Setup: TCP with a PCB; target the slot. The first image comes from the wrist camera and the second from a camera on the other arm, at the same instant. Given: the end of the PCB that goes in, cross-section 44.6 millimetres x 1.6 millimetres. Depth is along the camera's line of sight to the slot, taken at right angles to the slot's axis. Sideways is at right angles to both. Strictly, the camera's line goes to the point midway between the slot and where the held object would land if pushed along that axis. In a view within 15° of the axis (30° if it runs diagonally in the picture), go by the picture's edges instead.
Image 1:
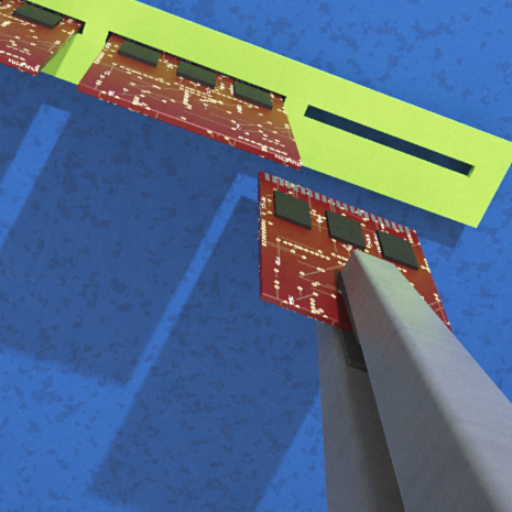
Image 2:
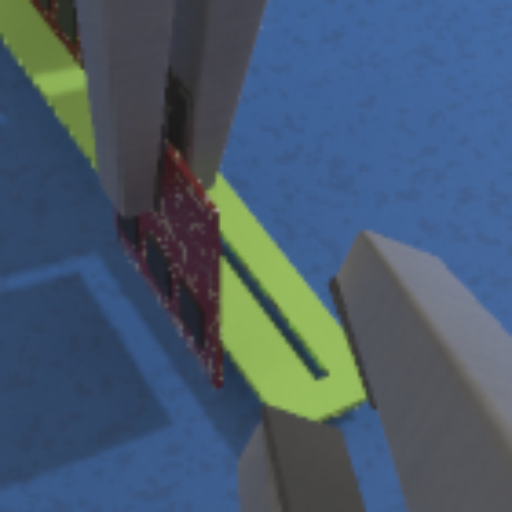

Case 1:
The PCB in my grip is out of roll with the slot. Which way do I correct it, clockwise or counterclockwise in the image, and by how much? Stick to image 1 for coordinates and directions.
Counterclockwise, by 2°.
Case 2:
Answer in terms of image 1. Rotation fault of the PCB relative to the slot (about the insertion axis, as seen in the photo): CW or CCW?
CW
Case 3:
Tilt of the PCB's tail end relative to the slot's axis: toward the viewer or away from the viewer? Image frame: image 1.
Away
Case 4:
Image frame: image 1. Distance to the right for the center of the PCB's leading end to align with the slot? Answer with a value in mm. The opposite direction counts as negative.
19.1
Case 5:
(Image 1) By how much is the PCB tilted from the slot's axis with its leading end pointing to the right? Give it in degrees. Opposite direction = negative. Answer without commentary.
5
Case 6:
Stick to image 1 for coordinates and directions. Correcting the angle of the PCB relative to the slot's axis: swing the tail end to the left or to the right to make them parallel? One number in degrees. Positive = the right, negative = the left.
5
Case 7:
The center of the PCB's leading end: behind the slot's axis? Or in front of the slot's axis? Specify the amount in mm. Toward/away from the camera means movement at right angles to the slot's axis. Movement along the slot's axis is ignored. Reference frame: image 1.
Behind, 8.4 mm
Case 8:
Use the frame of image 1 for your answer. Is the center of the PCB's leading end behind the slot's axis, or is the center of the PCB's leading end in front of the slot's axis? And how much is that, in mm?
Behind, 8.4 mm
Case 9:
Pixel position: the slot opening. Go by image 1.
(390, 142)
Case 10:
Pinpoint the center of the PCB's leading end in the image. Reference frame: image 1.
(337, 203)
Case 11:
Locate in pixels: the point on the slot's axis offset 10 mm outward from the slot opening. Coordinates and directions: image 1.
(398, 154)
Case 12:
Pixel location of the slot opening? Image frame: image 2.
(264, 299)
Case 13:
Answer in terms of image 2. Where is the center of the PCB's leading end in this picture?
(168, 311)
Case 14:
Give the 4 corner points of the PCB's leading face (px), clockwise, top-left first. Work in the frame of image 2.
(118, 241), (124, 239), (221, 386), (214, 390)
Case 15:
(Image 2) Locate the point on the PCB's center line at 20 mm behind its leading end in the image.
(164, 251)
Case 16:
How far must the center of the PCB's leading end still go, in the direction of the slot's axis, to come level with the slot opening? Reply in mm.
0.2 mm
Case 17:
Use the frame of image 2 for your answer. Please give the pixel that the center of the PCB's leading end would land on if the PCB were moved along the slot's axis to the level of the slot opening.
(168, 312)
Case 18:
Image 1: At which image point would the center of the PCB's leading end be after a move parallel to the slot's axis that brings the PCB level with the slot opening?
(337, 202)
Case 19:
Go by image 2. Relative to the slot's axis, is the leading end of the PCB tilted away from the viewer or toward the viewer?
Away
